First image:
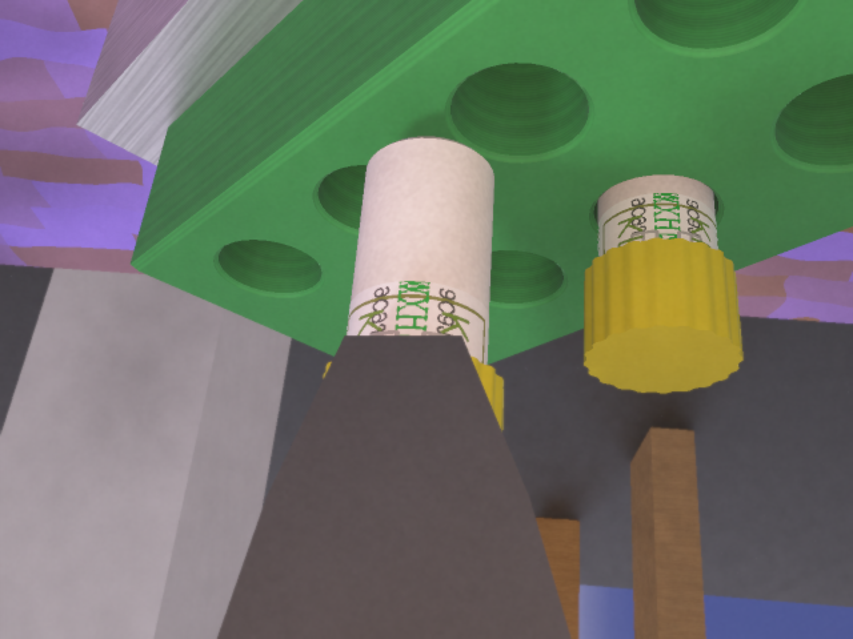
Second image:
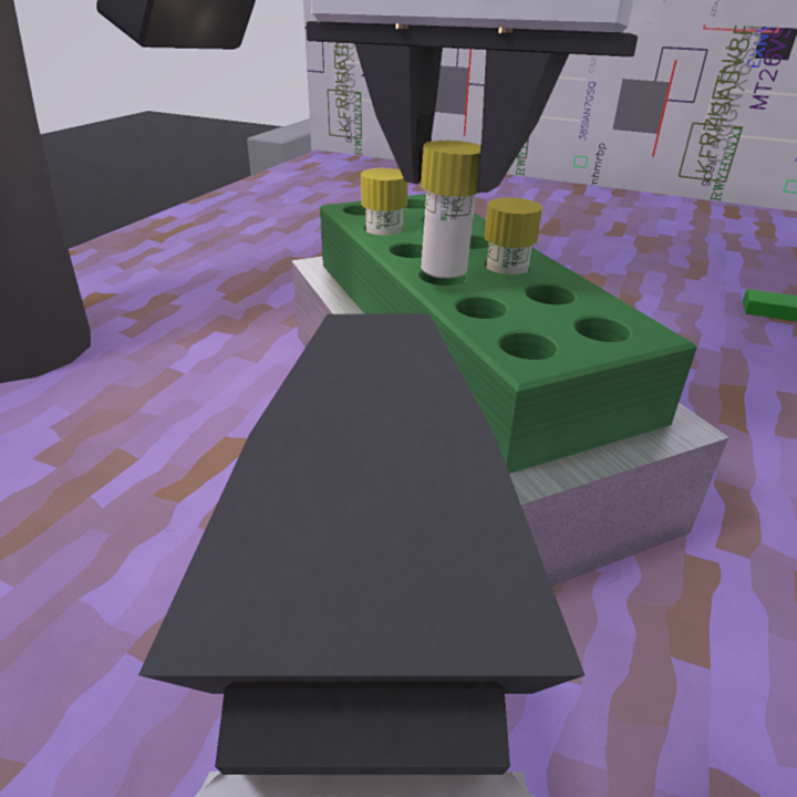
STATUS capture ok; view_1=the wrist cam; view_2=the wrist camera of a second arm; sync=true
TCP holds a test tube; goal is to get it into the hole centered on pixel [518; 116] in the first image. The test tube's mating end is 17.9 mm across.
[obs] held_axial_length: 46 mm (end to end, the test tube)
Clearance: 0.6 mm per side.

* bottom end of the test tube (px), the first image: (430, 172)
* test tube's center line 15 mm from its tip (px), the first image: (423, 265)
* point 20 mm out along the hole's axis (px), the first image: (513, 236)
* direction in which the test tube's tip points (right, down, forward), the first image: [0.07, -0.89, 0.45]
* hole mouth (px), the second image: (443, 275)
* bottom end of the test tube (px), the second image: (443, 270)
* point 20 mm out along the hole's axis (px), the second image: (446, 228)
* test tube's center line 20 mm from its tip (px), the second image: (448, 220)
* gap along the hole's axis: 7.4 mm
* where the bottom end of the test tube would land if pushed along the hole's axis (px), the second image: (442, 287)
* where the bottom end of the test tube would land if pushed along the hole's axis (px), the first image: (434, 131)
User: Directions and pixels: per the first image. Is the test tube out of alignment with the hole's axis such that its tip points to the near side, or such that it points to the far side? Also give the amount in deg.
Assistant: near side, 1°
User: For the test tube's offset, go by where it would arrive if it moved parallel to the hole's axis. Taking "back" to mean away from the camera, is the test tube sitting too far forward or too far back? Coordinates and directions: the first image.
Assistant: too far back
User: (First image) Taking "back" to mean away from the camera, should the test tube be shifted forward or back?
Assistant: forward
